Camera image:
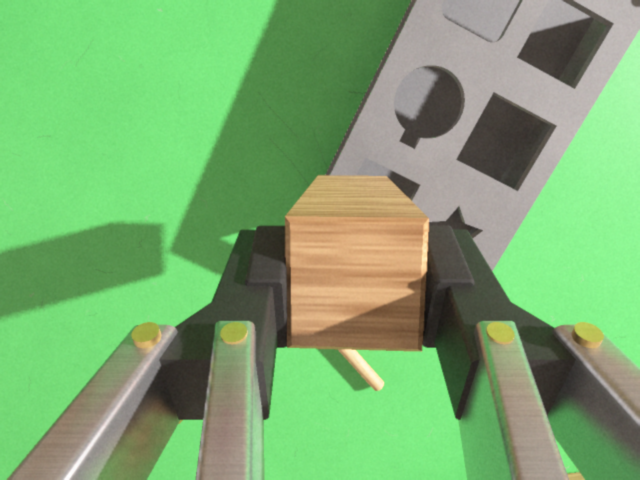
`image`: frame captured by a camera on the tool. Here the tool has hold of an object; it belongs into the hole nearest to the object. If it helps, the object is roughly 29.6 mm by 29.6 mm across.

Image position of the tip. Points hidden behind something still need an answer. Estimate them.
(351, 208)
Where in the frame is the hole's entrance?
(378, 198)
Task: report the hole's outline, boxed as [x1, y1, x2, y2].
[337, 157, 420, 238]
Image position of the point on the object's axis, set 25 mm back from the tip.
(351, 218)
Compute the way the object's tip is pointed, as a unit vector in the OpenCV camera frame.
[0.06, -0.20, 0.98]
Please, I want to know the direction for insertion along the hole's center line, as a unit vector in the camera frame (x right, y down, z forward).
[0.00, -0.22, 0.97]
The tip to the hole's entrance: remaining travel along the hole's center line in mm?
Hard to tell from nearly end-on: probably 13 to 35 mm. A look from the side would settle it.
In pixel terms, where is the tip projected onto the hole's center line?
(383, 205)
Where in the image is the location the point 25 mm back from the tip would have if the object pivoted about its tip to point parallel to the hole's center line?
(355, 220)
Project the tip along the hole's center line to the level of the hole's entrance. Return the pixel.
(348, 201)
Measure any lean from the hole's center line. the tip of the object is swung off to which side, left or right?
right
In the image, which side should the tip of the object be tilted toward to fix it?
Left
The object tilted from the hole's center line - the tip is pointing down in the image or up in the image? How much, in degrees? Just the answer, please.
1° down
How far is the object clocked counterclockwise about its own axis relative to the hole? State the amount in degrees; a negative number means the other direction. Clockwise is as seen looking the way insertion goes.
26
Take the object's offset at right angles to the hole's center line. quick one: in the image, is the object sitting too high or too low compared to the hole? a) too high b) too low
b
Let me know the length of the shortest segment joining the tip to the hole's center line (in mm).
15
